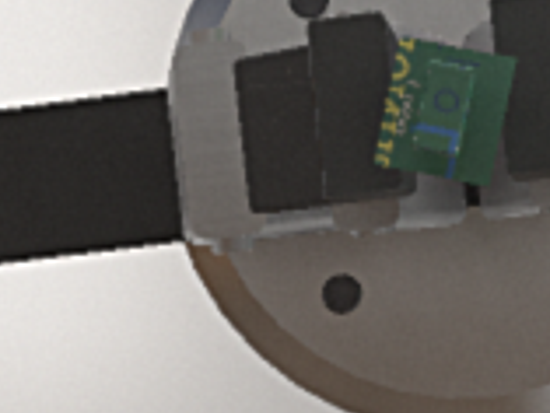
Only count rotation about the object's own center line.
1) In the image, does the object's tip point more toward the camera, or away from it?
toward
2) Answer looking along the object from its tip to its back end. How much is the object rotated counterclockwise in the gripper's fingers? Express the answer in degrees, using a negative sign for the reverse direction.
-18
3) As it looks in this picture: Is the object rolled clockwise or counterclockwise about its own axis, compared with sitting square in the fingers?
clockwise
